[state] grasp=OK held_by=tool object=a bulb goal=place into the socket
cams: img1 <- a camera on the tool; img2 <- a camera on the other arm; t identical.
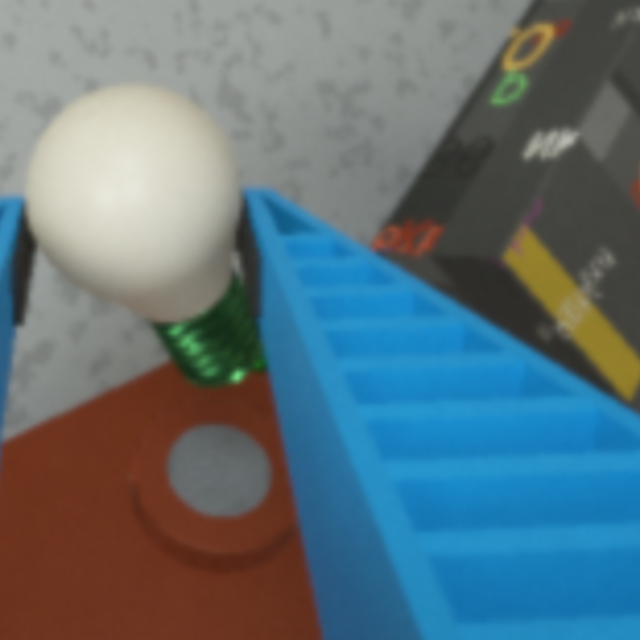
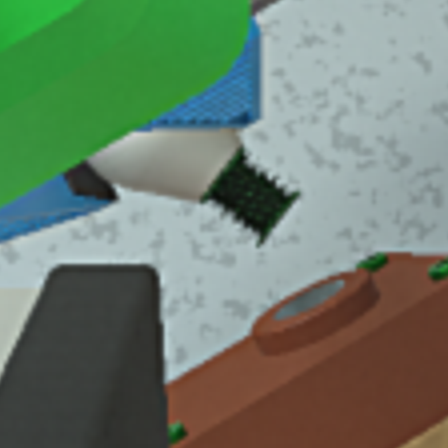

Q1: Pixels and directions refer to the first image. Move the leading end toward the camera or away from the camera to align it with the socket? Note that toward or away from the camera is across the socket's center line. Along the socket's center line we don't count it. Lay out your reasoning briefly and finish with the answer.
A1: The first image: leading end at [223, 350], socket at [219, 468]
The second image: leading end at [280, 220], socket at [309, 299]
Let g be the gap along the axis, d the offset away from the first image's camera, and s the offset to the right in the first image
s ≈ -1.6 mm
In the first image it looks 13.1 mm out along the axis: 0.58 g + 0.81 d + 0.01 s = 13.1
In the second image it looks 13.2 mm out along the axis: 0.98 g + 0.19 d - 0.09 s = 13.2
Solving: g = 11.8 mm, d = 7.7 mm
=> toward

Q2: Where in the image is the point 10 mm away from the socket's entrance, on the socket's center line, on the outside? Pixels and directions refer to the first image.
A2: [227, 415]

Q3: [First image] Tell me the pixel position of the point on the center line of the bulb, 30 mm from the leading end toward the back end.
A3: [119, 167]

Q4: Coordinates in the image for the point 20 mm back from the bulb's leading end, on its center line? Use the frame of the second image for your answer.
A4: [180, 142]

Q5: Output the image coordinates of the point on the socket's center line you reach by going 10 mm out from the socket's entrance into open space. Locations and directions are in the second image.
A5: [280, 243]

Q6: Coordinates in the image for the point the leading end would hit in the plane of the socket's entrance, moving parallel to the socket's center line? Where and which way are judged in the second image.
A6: [314, 286]

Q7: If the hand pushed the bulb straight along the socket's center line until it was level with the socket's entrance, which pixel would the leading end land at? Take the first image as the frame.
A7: [213, 414]
